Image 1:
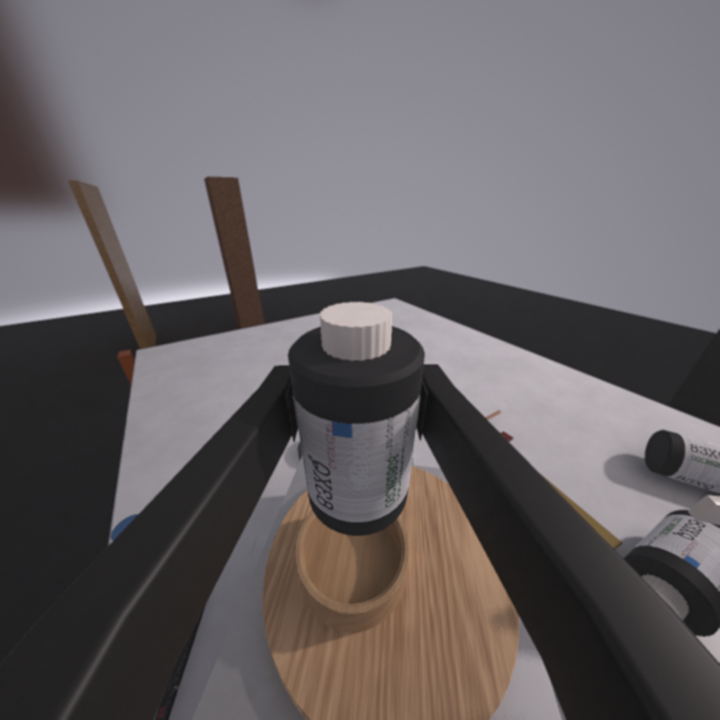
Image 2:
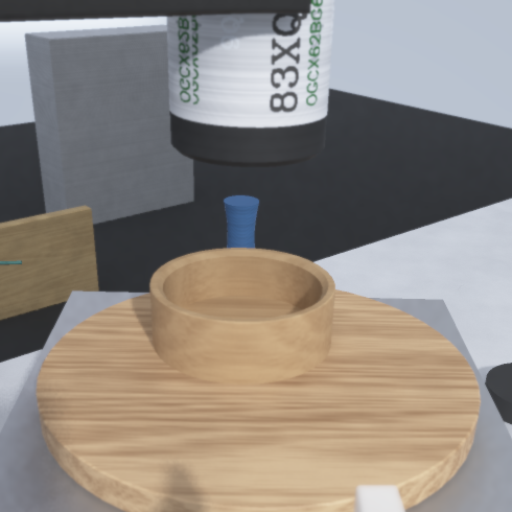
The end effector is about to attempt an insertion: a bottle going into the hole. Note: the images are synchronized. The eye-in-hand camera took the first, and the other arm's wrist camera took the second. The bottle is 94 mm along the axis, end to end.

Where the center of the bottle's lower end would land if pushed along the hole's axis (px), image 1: (358, 540)
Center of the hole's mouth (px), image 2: (243, 281)
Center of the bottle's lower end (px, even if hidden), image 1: (357, 487)
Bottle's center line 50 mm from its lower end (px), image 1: (357, 411)
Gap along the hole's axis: 49.1 mm
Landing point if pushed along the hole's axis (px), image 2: (245, 284)
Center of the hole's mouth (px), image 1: (352, 541)
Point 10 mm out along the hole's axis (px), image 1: (352, 531)
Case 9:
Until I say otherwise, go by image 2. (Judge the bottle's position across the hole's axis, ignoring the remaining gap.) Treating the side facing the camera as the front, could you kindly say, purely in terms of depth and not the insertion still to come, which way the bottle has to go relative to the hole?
Toward the back
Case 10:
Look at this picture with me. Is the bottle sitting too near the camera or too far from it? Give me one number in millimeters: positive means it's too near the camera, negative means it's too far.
+3.4 mm
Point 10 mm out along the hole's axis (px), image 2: (243, 255)
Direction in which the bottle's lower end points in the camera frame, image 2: [-0.03, 0.86, 0.51]
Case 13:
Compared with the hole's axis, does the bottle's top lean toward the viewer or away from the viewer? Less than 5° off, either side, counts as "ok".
ok
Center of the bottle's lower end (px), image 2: (248, 148)
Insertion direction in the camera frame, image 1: [0.00, 0.87, 0.49]
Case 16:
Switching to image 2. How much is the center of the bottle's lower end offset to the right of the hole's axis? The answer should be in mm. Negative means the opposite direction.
1.0
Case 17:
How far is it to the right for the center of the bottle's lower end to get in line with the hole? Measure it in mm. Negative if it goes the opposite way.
-1.0
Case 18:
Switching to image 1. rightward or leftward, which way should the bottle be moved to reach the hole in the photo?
leftward
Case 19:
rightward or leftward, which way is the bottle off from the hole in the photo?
rightward
